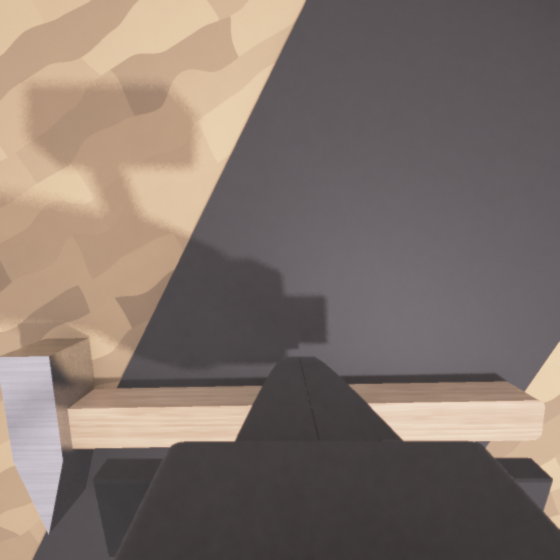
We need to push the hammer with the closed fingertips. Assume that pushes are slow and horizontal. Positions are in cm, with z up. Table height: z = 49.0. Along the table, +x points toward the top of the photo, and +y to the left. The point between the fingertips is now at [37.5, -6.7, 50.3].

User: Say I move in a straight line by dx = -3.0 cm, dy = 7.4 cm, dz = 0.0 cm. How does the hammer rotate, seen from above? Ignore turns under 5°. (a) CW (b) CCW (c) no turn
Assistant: a
